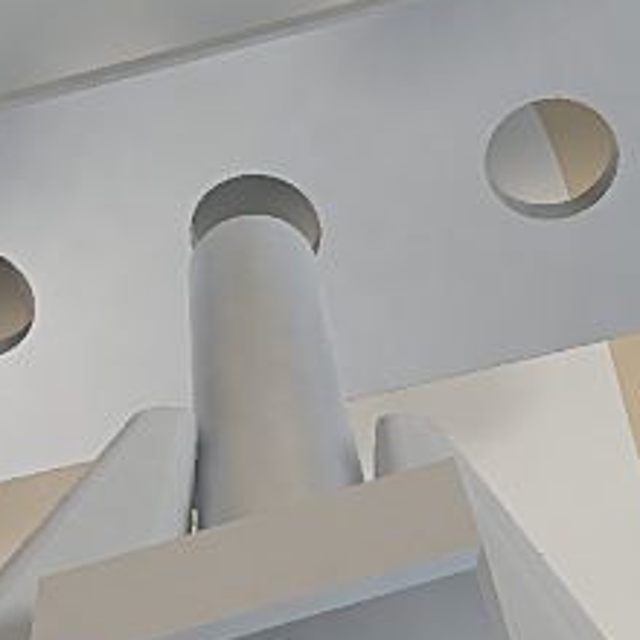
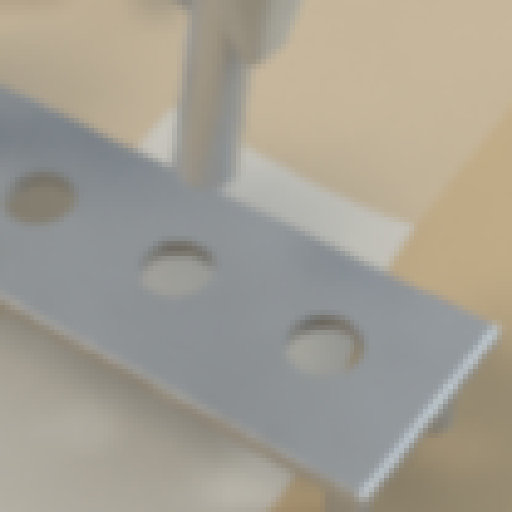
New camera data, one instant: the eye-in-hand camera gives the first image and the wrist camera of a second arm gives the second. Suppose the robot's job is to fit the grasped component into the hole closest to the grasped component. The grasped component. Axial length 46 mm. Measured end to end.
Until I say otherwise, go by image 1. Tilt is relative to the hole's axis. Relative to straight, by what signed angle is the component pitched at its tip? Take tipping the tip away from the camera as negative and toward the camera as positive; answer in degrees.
-5°
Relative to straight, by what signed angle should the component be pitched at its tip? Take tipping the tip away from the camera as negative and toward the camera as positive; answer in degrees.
+5°
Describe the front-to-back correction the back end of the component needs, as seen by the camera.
Leaning away from the camera
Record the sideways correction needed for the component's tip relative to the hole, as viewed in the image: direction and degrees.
Right, 5°
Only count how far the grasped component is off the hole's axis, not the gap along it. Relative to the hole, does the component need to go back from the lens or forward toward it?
Back from the lens, 4.6 mm.
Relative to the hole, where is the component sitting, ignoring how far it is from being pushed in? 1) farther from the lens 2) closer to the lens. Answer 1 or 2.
2
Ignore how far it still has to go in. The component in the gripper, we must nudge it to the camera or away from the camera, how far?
Away from the camera, 4.6 mm.
